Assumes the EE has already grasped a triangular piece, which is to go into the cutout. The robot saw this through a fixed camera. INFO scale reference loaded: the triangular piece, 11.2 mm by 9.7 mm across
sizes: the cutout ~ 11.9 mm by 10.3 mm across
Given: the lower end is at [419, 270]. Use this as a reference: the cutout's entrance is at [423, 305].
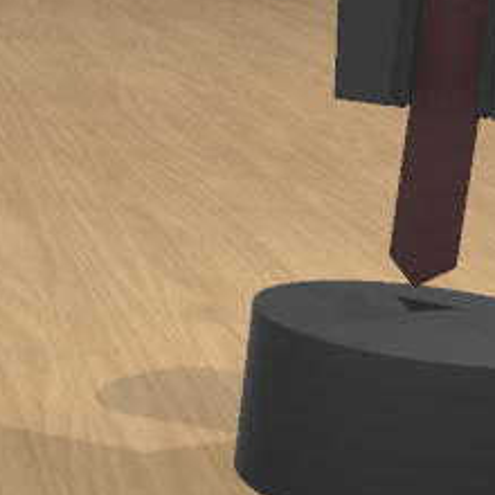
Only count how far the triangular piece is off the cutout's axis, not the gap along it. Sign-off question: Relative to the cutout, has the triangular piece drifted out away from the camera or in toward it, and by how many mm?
In toward the camera, 3.2 mm

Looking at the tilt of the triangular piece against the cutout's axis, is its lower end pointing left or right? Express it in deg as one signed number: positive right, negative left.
-1

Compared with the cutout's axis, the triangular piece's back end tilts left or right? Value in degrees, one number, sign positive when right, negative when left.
1

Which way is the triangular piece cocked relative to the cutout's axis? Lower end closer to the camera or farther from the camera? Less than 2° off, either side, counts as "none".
farther

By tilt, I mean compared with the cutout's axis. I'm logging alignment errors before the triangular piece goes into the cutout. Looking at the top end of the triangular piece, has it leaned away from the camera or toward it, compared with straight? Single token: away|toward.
toward

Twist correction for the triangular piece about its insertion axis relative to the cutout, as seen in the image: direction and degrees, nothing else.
clockwise 11°

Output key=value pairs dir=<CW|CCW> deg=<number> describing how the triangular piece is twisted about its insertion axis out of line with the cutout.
dir=CCW deg=11
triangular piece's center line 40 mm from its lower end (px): [453, 41]
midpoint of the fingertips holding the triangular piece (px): [446, 106]
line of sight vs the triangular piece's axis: 62°
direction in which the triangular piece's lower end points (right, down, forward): [-0.11, 0.94, 0.32]
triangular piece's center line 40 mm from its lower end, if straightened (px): [448, 23]
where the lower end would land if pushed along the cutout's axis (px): [415, 308]
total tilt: 18°
